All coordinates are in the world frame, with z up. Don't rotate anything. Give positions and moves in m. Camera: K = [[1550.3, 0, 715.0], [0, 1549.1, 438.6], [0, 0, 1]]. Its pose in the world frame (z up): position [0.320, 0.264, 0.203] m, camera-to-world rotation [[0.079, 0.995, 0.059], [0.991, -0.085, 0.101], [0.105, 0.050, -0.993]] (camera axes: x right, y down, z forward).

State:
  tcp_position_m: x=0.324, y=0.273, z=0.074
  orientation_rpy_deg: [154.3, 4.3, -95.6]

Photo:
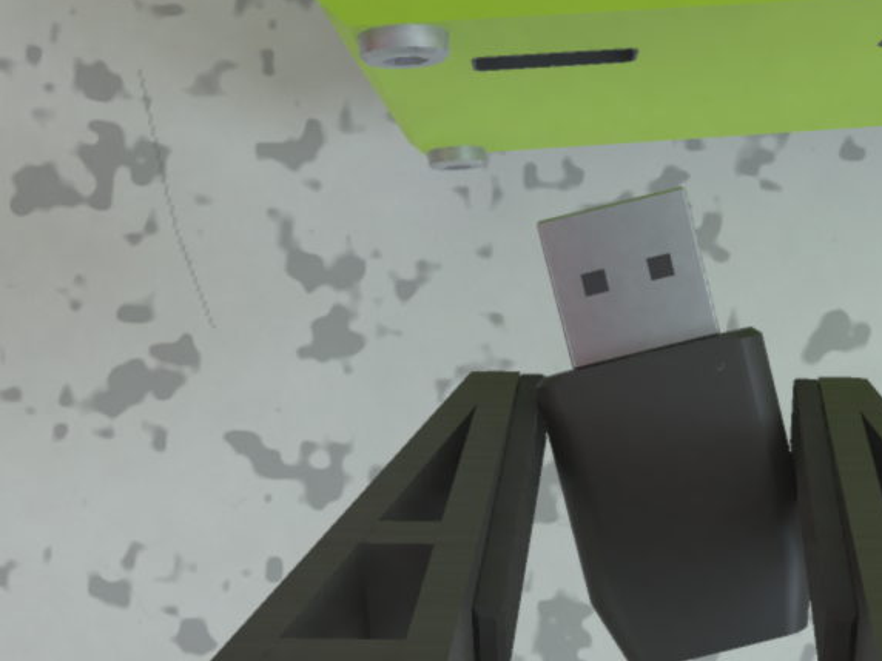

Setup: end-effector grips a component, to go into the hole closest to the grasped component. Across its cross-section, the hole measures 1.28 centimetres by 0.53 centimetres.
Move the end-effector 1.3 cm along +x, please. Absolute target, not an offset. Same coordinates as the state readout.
x=0.337, y=0.273, z=0.074
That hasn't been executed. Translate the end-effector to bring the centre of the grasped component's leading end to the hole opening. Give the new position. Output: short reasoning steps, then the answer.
Now at x=0.324, y=0.273, z=0.074
Move by x=-0.012, y=-0.003, z=-0.004
x: 0.324 - 0.012 = 0.312
y: 0.273 - 0.003 = 0.270
z: 0.074 - 0.004 = 0.070
Answer: x=0.312, y=0.270, z=0.070
